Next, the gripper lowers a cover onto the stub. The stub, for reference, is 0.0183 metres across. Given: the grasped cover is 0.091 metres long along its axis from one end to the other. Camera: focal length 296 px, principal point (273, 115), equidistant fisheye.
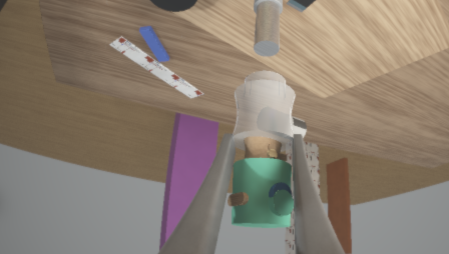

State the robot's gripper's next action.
It's lined up and straight, so guide it straight on.
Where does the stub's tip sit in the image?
(266, 48)
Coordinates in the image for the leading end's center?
(265, 81)
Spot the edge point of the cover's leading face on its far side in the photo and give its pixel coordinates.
(264, 92)
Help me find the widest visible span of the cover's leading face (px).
41 px
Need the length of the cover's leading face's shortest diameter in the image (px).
22 px
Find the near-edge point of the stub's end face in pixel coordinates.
(266, 40)
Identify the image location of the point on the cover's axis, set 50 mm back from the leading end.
(262, 154)
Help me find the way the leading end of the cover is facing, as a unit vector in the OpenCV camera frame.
[0.02, -0.90, 0.43]
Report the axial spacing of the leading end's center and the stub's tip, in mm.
27.7 mm
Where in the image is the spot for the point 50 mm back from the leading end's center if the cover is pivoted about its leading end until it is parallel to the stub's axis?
(262, 154)
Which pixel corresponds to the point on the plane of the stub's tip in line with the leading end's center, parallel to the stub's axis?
(266, 48)
